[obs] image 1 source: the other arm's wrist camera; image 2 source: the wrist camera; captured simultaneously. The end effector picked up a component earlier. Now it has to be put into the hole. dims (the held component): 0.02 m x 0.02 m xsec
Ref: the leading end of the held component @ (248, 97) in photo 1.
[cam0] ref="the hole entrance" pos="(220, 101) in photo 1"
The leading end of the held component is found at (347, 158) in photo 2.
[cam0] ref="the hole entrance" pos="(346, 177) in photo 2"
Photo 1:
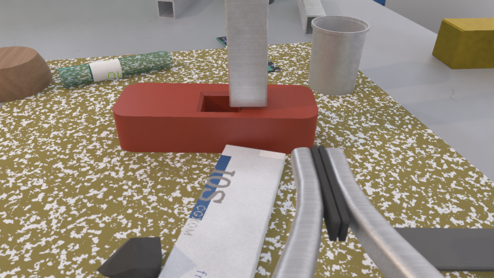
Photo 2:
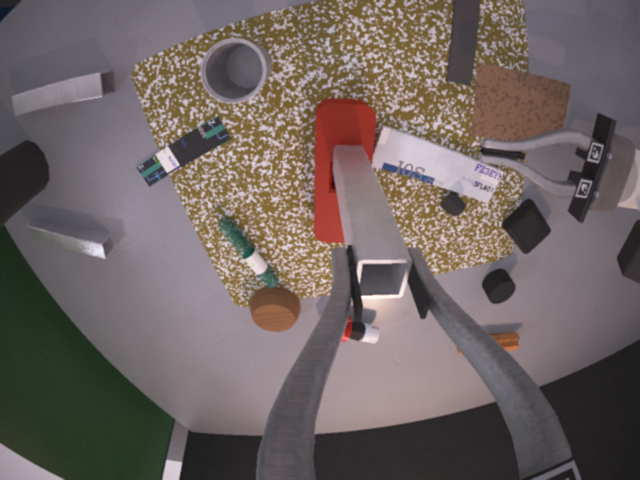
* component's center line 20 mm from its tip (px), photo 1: (247, 63)
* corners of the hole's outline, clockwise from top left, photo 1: (203, 92), (239, 93), (238, 110), (200, 110)
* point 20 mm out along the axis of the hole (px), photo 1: (219, 67)
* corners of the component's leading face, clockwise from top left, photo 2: (333, 144), (363, 145), (360, 172), (332, 171)
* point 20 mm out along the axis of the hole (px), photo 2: (349, 190)
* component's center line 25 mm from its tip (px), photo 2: (352, 174)
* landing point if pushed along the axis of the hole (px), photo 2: (347, 157)
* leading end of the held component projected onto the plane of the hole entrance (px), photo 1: (248, 101)
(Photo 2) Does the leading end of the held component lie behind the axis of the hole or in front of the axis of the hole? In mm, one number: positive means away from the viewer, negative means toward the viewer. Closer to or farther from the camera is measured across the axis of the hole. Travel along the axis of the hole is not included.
-14.9
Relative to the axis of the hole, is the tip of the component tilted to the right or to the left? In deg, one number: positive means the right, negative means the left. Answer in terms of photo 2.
-1
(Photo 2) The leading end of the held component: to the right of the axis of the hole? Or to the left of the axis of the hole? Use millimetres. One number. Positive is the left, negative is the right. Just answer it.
-4.2
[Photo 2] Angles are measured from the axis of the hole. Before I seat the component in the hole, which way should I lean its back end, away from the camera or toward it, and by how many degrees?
Toward the camera, by 2 degrees.
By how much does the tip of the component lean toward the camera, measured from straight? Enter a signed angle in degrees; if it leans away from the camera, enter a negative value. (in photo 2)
2°
